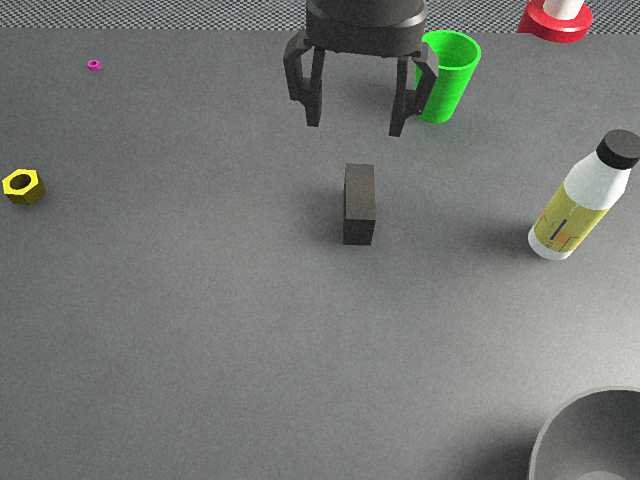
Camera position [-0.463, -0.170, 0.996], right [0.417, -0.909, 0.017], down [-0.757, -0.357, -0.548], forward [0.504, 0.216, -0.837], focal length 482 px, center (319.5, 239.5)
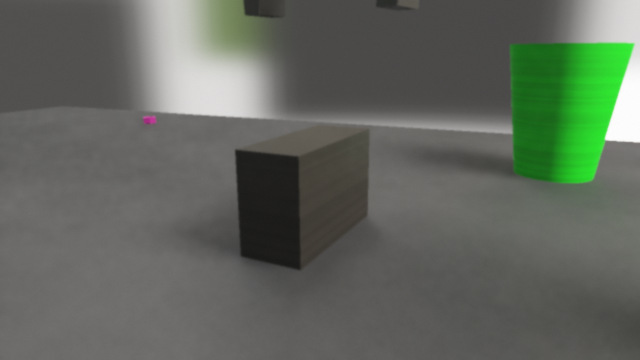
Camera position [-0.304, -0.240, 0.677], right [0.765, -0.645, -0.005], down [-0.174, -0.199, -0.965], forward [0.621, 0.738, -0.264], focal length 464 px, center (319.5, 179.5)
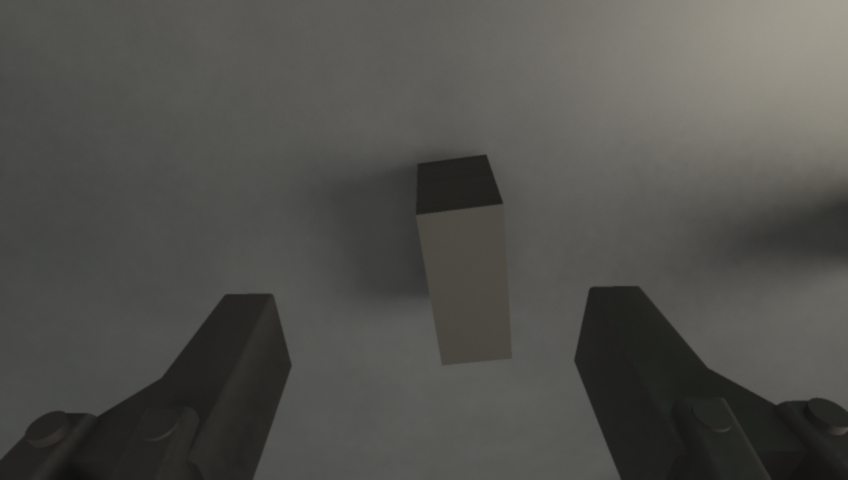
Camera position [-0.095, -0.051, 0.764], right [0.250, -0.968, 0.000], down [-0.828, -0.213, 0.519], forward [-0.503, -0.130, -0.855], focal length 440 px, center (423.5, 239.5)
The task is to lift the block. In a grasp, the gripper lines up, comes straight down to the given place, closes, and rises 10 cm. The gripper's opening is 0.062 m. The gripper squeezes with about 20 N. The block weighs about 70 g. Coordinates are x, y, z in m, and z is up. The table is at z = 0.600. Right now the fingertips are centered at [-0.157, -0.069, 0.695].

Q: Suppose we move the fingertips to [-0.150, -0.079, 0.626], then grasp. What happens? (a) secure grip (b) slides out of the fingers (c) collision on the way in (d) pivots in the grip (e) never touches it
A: a

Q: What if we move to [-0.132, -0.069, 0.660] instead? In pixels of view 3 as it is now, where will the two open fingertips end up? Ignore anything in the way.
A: [330, 164] and [579, 158]

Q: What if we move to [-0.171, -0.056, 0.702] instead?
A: [208, 393] and [503, 388]
